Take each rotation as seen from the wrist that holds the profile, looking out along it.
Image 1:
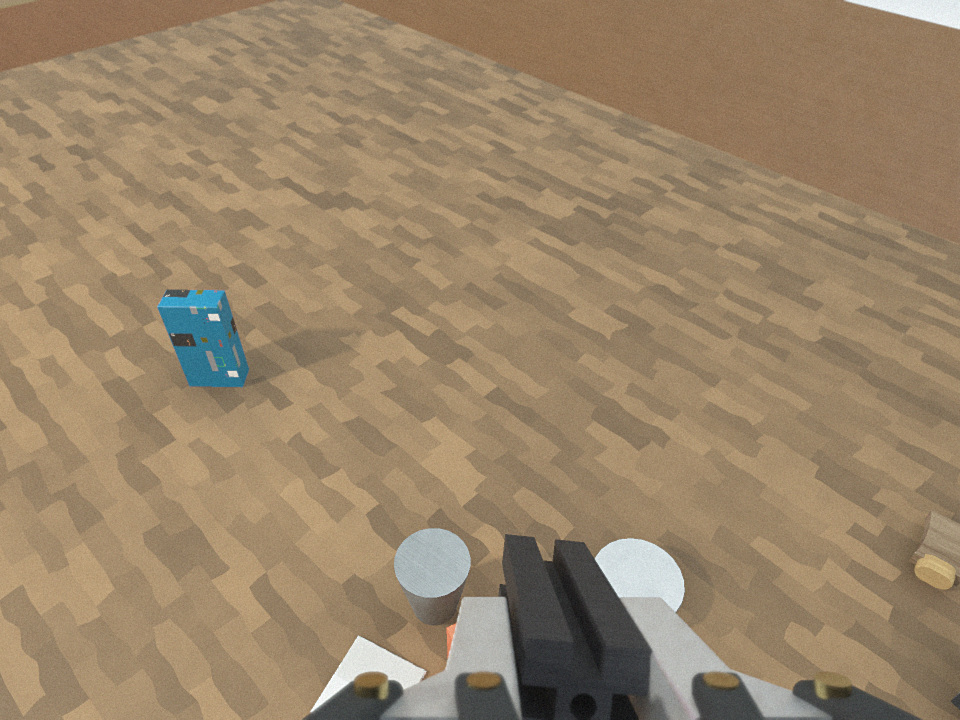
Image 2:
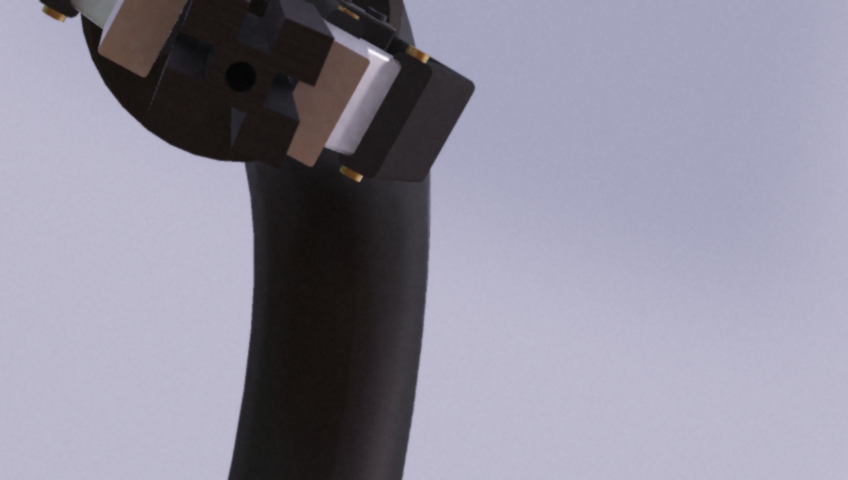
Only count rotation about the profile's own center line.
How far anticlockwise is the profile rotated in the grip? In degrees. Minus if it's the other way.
-6
